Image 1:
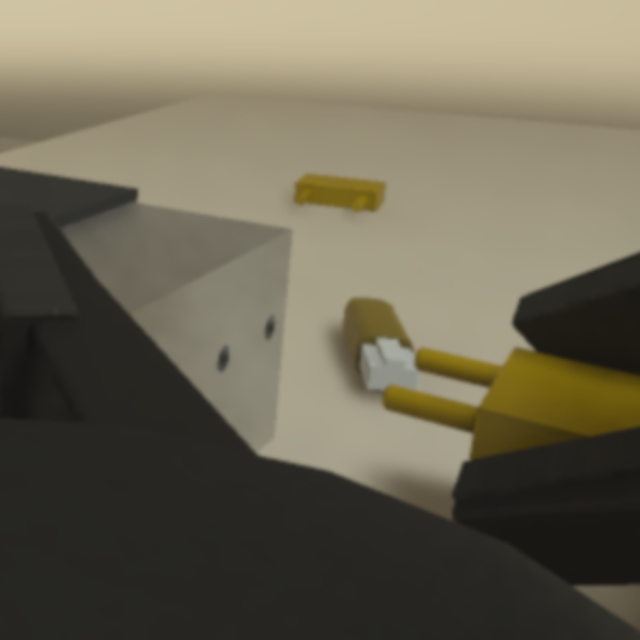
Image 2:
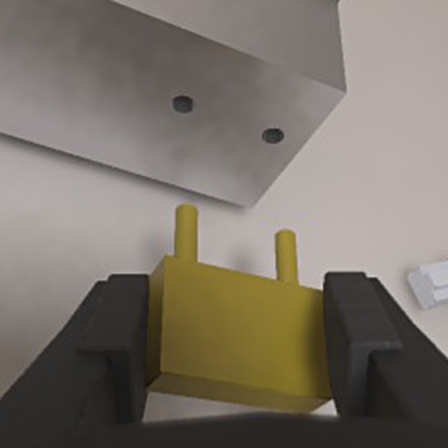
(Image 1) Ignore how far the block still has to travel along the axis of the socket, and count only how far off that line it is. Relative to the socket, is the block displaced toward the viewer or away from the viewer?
Away from the viewer

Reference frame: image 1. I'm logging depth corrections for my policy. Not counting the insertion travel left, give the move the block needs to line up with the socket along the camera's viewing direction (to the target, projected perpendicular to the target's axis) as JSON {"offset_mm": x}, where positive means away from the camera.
{"offset_mm": -2.4}

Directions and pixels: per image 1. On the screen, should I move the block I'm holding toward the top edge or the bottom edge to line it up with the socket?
bottom

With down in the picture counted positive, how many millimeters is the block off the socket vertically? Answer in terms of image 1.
-0.7 mm

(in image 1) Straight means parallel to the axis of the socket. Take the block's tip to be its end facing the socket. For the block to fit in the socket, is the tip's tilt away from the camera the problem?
No
